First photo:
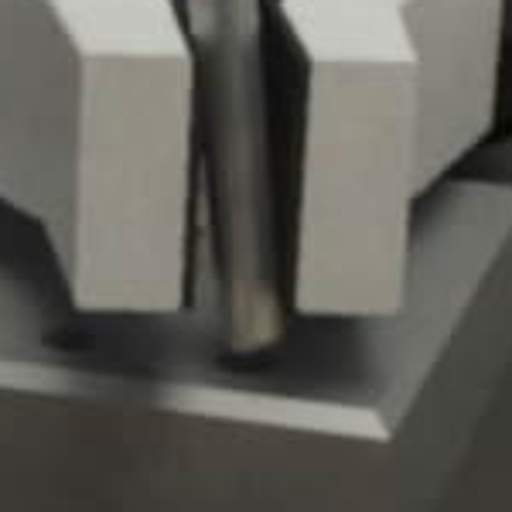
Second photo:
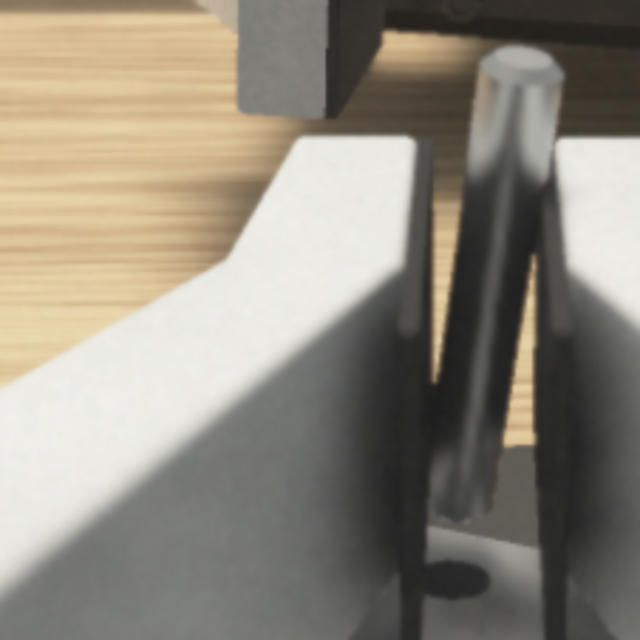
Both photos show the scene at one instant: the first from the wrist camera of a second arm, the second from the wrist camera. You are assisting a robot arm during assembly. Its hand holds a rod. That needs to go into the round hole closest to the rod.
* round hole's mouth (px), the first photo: (246,362)
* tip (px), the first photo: (251,345)
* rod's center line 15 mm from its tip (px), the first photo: (235,154)
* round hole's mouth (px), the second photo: (450,579)
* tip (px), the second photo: (455,508)
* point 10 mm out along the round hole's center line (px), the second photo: (454,439)
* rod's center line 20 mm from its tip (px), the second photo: (496,239)
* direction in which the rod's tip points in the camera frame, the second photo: [-0.13, 0.87, 0.47]
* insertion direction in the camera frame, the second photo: [-0.03, 0.93, 0.36]
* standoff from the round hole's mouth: 3.0 mm
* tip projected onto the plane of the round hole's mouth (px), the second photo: (454,549)
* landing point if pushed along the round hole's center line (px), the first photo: (250,382)
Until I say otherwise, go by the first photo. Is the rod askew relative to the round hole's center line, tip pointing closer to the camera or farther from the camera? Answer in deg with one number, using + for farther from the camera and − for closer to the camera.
-7
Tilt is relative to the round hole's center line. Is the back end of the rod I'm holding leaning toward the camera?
No.
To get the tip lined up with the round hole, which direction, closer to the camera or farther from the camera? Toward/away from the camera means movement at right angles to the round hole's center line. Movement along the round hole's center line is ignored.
farther
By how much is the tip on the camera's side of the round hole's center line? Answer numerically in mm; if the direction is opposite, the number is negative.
+4.1
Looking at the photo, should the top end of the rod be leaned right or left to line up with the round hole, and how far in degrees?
Right, 7°
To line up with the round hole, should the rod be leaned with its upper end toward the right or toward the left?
Its upper end should be leaned toward the right.
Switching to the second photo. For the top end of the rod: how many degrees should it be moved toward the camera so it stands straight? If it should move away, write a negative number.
-7°
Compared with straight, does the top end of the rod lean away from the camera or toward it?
toward
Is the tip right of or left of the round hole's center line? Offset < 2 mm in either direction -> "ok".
ok
